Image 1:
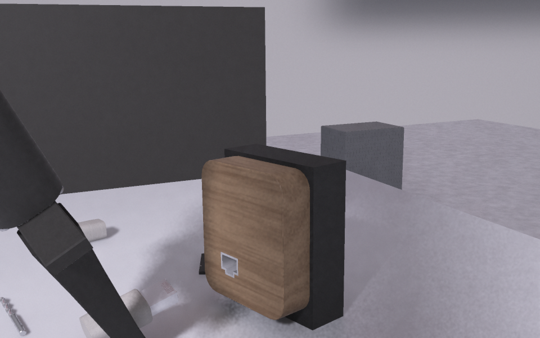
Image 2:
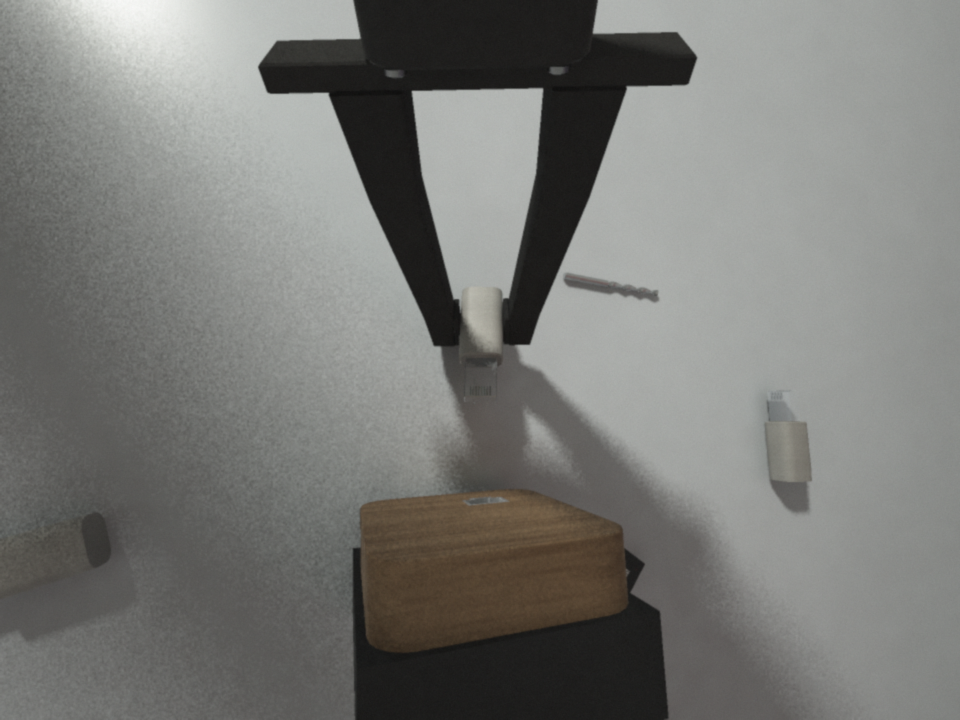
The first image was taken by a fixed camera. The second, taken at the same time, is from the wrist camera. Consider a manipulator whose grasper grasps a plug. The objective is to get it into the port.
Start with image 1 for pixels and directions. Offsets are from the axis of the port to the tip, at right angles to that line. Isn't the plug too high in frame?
No
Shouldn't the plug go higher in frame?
Yes
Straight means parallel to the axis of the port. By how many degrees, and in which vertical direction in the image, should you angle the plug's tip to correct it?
9° down
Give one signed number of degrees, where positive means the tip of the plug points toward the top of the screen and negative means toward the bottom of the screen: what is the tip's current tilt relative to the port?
9
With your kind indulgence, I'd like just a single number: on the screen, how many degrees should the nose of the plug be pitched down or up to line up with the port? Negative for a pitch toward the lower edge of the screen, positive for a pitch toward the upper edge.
-9°
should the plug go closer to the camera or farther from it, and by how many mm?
closer to the camera, 2.7 mm
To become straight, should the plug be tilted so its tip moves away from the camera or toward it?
It should be tilted so its tip moves away from the camera.
